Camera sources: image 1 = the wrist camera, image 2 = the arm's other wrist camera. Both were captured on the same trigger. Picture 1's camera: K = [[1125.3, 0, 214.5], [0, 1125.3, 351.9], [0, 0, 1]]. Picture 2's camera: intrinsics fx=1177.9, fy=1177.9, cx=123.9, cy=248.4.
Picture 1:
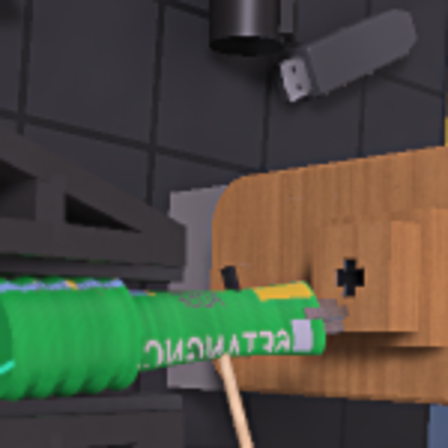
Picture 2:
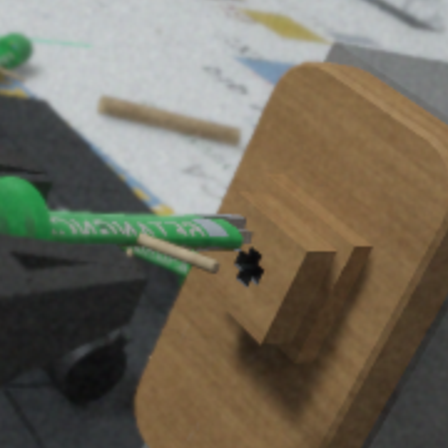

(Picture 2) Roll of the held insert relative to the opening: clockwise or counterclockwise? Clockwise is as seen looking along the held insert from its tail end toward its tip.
counterclockwise
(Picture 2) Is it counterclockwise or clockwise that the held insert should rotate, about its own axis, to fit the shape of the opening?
clockwise
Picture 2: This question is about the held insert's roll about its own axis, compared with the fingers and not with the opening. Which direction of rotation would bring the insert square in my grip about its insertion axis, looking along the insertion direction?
Clockwise
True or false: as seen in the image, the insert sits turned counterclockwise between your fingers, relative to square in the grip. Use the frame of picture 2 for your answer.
True
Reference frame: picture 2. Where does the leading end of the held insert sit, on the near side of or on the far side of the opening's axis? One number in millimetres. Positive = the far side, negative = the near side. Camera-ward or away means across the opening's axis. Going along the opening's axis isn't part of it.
-9.4
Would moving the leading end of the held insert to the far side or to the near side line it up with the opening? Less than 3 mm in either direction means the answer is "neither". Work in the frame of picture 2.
far side
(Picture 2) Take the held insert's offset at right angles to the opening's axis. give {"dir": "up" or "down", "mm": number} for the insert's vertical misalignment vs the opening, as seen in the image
{"dir": "up", "mm": 4.2}
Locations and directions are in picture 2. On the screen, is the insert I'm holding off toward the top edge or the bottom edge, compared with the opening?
top
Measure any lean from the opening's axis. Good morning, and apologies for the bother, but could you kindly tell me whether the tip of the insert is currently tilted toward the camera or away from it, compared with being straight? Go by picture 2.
Away
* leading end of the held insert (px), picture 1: (336, 315)
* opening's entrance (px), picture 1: (349, 277)
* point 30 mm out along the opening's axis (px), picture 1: (176, 265)
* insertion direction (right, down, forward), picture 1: [0.76, 0.00, 0.64]
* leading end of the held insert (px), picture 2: (239, 233)
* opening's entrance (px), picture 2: (249, 267)
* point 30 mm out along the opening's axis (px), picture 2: (68, 268)
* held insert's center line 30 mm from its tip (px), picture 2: (51, 229)
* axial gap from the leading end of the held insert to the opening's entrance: 11.4 mm
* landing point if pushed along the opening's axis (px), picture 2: (303, 234)
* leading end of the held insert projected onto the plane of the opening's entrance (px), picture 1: (397, 318)
